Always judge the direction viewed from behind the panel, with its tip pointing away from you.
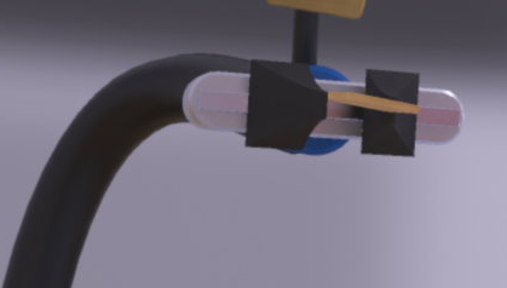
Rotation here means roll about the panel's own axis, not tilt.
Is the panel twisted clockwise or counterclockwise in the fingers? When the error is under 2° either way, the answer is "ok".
counterclockwise
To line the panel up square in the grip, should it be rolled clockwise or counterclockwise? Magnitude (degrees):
clockwise, 7°
